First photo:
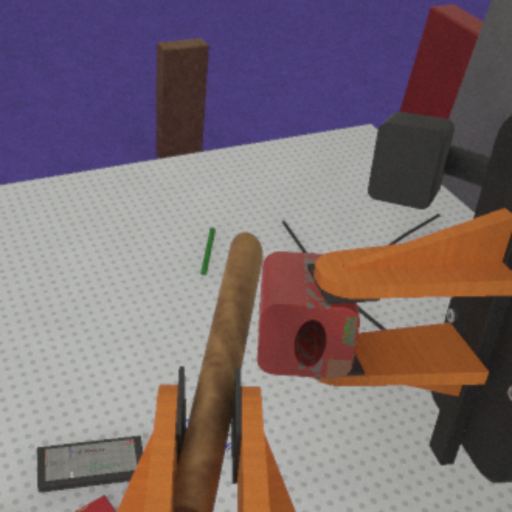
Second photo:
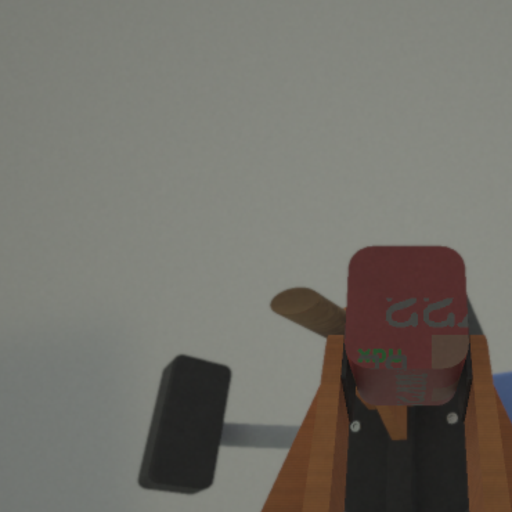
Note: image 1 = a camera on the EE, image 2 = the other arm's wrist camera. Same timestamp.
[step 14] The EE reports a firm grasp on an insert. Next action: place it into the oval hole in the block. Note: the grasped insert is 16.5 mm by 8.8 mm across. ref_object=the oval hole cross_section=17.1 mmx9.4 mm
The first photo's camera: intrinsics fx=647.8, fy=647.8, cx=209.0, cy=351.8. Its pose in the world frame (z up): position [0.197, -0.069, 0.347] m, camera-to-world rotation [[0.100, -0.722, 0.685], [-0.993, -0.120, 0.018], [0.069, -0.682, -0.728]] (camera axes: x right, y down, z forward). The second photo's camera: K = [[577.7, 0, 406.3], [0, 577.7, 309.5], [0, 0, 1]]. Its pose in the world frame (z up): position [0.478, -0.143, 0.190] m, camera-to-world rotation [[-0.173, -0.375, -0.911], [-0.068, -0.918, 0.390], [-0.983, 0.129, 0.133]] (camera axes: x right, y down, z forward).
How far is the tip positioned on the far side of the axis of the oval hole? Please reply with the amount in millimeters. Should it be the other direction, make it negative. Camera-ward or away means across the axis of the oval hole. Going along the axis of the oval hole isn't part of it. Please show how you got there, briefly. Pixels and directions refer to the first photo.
The first photo: tip at (246, 254), oval hole at (310, 343)
The second photo: tip at (293, 301), oval hole at (406, 356)
Let g be the gap along the axis, d the offset away from the first photo's camera, and s the offset to the right in the first photo
s ≈ -17.3 mm
In the first photo it looks -23.9 mm out along the axis: 0.58 g + 0.81 d + 0.06 s = -23.9
In the second photo it looks -33.4 mm across the axis (right is positive): 1.0 d - 0.09 s = -33.4
Solving: g = 9.4 mm, d = -35.0 mm
Answer: -35.0
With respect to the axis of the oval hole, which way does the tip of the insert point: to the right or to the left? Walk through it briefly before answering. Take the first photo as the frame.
Tip at (246, 254)
50 mm back along its center line: (209, 425)
If it were straight, that would be at (235, 375)
The difference has a component of 32.1 px to the left
At about 4.91 px/mm, that's 32.1 / 4.91 = 6.5 mm
Its back end leans asin(6.5 / 50) = 7° that way, so its tip points to the right
Answer: Right
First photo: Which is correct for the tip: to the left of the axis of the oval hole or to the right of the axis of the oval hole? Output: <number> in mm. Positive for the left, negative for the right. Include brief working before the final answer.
Tip at (246, 254), oval hole at (310, 343)
Gap along the axis ≈ 9.4 mm
Pushed straight in, it lands at (247, 237)
Its miss has a component of 61.8 px to the left
Scale that way ≈ 3.58 px/mm
Offset = 61.8 / 3.58 = 17.3 mm
Answer: 17.3
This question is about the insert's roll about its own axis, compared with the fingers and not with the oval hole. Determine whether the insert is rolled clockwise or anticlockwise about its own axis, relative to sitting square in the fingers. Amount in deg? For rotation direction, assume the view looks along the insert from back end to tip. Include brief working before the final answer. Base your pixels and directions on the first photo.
Across its tip, its midline runs from (231, 252) to (261, 255)
Square in the fingers, that would run from (231, 251) to (261, 256)
So it's rolled about 2° anticlockwise
Answer: Anticlockwise, 2°
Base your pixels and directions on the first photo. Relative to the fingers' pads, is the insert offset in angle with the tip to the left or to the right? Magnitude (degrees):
Right, 10°
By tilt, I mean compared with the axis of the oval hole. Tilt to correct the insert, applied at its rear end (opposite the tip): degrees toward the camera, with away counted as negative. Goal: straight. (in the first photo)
19°
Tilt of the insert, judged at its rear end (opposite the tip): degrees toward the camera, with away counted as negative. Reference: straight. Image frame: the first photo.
-19°
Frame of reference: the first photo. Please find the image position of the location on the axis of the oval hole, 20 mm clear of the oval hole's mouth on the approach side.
(313, 386)
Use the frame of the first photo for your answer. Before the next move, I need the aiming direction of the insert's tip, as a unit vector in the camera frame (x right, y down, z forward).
[0.19, -0.81, 0.55]
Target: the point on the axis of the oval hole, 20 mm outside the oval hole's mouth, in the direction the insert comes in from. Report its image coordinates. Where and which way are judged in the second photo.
(406, 377)
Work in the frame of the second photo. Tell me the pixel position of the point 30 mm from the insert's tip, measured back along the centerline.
(337, 326)
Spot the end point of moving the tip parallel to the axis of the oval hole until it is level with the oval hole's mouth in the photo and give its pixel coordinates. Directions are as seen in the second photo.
(287, 287)
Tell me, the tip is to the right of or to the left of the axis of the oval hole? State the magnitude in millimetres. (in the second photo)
Left, 26.6 mm
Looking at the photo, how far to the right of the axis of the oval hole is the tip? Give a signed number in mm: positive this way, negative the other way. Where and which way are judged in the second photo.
-26.6
